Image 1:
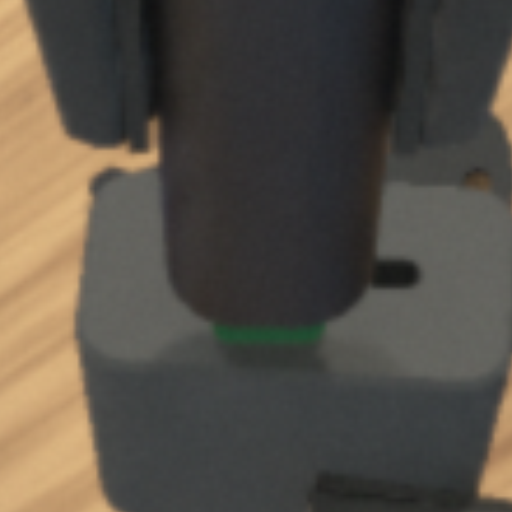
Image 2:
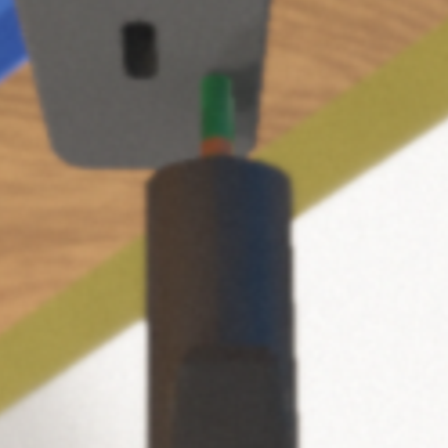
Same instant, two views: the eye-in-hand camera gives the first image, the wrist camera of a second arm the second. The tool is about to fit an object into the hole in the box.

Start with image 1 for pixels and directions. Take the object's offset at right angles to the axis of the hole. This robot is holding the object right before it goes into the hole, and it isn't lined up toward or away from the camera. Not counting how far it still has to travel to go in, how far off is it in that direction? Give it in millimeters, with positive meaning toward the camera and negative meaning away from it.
+5.7 mm
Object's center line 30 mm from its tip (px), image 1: [274, 21]
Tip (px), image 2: [217, 99]
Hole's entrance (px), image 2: [140, 51]
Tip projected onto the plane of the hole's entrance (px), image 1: [268, 332]
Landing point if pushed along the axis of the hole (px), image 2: [217, 93]
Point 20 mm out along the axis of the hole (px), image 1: [383, 78]
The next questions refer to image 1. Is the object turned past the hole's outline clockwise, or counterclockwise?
counterclockwise
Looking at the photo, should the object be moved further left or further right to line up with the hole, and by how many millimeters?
Further right, 6.8 mm
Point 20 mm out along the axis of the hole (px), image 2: [140, 307]
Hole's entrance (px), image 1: [363, 271]
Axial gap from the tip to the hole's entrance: 0.5 mm
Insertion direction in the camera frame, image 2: [0.00, -0.97, 0.24]
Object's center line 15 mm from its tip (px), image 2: [220, 278]
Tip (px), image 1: [268, 328]
